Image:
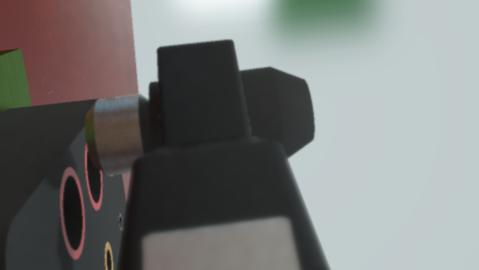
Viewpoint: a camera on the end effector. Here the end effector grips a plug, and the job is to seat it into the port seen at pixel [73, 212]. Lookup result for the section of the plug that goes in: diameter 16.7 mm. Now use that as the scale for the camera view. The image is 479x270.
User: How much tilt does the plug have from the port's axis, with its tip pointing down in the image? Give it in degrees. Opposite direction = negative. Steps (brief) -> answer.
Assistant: Tip at (92, 138)
30 mm back along its center line: (230, 120)
If it were straight, that would be at (230, 122)
The difference has a component of 2.1 px up in the image
At about 4.57 px/mm, that's 2.1 / 4.57 = 0.5 mm
Its back end leans asin(0.5 / 30) = 1° that way, so its tip points down in the image
Answer: 1
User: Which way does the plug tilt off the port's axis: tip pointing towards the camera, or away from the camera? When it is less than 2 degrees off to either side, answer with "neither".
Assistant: neither
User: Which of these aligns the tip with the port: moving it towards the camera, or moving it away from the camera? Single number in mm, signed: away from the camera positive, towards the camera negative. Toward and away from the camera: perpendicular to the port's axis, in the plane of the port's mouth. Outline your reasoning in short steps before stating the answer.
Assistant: Tip at (92, 138), port at (73, 212)
Gap along the axis ≈ 7.7 mm
Pushed straight in, it lands at (56, 143)
Its miss has a component of 11.0 px towards the camera
Scale that way ≈ 1.22 px/mm
Offset = 11.0 / 1.22 = 9.0 mm
Answer: 9.0
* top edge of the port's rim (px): (69, 175)
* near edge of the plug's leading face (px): (85, 137)
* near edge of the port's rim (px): (63, 216)
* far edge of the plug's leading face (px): (98, 139)
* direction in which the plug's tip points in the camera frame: [-0.99, 0.13, -0.04]
